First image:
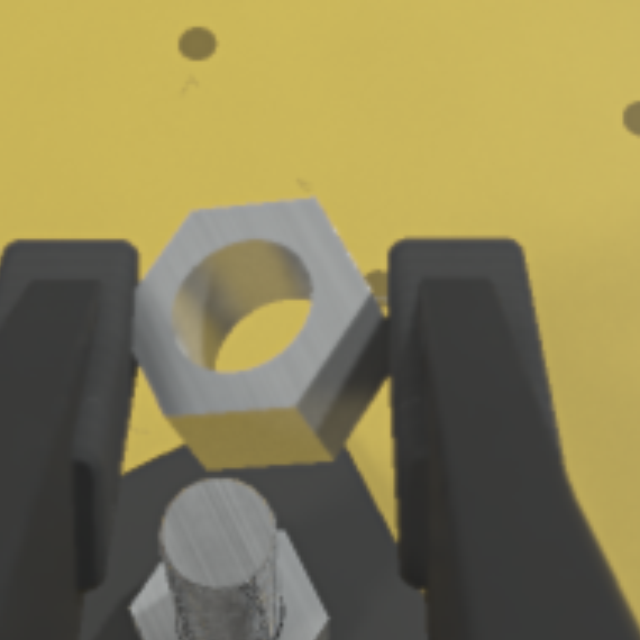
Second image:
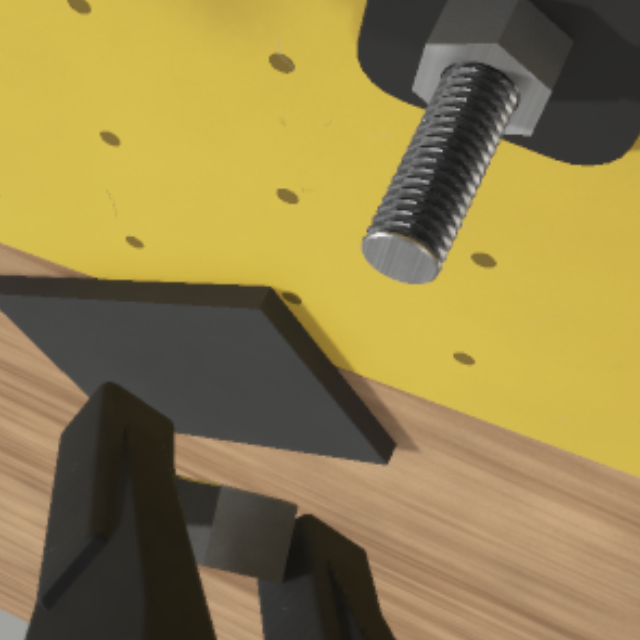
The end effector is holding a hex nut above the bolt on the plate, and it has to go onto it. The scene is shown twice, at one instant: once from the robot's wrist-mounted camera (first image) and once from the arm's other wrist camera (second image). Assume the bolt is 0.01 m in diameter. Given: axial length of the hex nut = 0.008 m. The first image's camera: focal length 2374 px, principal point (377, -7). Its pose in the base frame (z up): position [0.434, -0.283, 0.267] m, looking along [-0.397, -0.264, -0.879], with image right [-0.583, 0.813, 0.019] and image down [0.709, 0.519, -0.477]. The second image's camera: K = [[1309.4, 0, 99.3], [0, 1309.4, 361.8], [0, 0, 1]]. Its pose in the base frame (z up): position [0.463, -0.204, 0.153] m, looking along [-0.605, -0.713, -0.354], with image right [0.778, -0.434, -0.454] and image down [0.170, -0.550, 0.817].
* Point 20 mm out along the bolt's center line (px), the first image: (206, 459)
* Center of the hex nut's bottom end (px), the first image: (282, 363)
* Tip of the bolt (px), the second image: (398, 260)
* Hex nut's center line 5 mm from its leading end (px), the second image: (214, 534)
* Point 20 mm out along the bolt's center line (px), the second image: (331, 402)
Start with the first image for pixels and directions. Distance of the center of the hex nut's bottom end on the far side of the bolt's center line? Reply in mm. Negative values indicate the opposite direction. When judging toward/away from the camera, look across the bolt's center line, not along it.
+1.7
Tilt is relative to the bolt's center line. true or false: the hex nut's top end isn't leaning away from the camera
false
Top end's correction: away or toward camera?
toward
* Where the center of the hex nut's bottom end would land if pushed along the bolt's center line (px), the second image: (348, 238)
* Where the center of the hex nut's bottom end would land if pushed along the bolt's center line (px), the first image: (289, 504)
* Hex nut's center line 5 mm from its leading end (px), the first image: (258, 329)
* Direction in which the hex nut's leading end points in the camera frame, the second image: [0.23, -0.97, 0.12]
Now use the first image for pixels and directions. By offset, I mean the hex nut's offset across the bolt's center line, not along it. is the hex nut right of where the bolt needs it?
yes
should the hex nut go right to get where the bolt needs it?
no
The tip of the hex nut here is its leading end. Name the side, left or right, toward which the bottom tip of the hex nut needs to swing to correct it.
left
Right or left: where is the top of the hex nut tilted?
left
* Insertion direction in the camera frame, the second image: [0.45, -0.82, 0.35]
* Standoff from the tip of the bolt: 34.7 mm
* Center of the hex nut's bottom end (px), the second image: (225, 489)
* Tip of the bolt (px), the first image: (217, 532)
